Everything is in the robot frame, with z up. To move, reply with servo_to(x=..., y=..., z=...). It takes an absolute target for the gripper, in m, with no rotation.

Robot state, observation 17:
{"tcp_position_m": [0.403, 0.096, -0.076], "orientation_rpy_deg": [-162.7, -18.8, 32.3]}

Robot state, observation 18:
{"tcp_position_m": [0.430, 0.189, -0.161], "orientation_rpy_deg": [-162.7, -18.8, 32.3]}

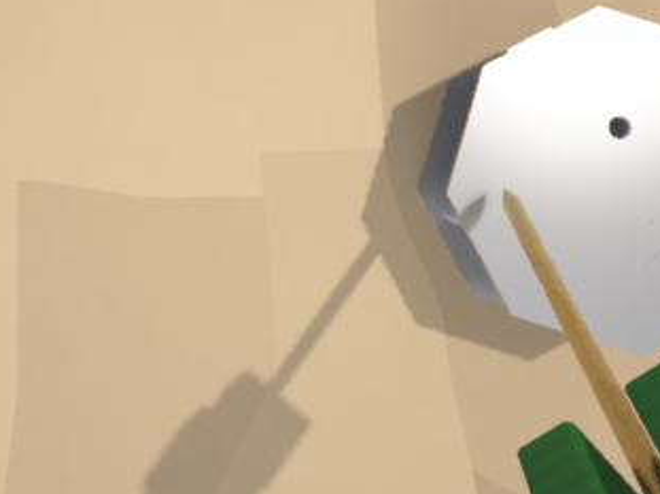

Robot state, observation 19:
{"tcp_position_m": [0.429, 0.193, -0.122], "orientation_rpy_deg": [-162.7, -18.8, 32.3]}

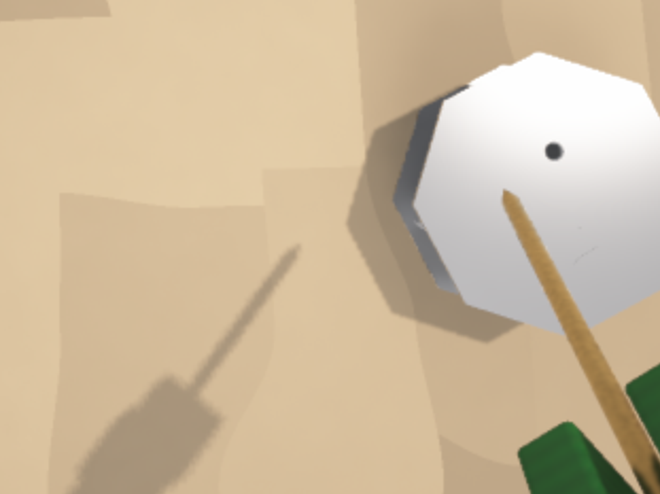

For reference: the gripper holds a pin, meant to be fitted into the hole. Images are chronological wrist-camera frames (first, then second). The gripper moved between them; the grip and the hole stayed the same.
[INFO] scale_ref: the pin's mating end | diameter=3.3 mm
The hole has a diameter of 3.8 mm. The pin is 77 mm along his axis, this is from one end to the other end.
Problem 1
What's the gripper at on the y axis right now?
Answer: 0.193 m
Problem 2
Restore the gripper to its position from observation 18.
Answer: servo_to(x=0.430, y=0.189, z=-0.161)
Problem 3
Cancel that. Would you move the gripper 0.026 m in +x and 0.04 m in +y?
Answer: servo_to(x=0.455, y=0.233, z=-0.122)
